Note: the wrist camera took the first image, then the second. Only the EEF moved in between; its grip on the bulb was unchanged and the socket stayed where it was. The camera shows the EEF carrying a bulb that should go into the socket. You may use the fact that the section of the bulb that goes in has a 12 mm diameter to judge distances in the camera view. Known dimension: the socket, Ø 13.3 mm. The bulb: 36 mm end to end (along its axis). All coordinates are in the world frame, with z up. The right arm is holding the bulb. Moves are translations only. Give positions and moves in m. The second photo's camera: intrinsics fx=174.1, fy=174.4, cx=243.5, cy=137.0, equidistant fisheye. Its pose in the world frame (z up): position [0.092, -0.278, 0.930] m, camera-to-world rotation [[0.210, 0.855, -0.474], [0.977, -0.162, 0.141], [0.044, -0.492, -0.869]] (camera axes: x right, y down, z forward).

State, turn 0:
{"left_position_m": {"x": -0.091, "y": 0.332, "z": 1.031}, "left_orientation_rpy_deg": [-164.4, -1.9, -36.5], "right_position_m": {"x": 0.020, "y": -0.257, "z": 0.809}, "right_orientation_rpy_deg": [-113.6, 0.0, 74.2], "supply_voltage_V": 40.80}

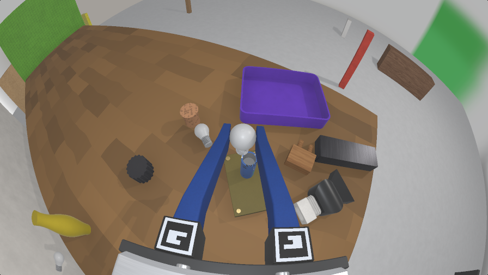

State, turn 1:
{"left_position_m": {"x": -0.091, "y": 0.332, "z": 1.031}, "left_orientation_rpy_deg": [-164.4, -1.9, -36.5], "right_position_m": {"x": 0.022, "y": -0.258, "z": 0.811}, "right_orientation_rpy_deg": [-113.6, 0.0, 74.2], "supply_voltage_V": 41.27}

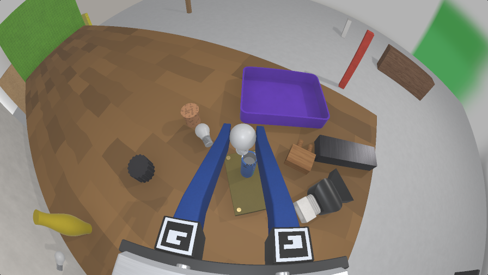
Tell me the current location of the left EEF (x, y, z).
{"x": -0.091, "y": 0.332, "z": 1.031}
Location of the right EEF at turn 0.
{"x": 0.020, "y": -0.257, "z": 0.809}
